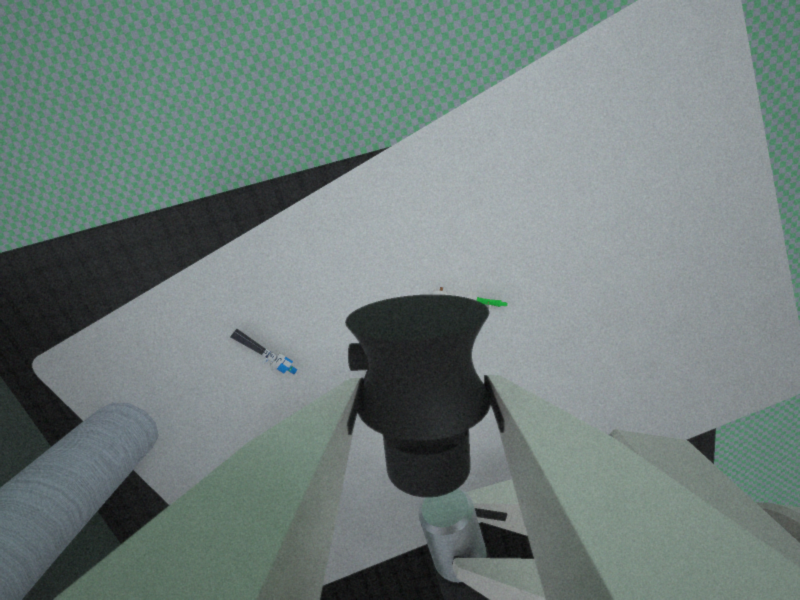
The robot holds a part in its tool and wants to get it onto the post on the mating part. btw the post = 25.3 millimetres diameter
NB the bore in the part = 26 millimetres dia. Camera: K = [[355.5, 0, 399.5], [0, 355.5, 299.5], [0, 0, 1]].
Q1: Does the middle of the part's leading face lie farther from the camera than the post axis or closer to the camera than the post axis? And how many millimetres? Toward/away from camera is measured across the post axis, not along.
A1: Closer, 6.5 mm

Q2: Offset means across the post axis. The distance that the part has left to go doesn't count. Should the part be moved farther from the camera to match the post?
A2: Yes

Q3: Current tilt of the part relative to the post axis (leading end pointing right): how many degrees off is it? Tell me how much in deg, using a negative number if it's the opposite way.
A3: -11

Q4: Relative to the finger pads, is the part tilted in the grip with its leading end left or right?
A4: Right
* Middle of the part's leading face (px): [428, 464]
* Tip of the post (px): [444, 505]
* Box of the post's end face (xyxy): [421, 486, 468, 527]
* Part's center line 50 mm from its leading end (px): [419, 352]
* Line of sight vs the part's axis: 49 degrees
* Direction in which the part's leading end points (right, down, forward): [0.09, 0.96, 0.27]
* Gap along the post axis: 29.1 mm
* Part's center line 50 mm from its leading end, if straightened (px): [394, 356]
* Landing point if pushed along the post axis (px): [445, 518]
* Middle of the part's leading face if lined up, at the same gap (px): [428, 453]
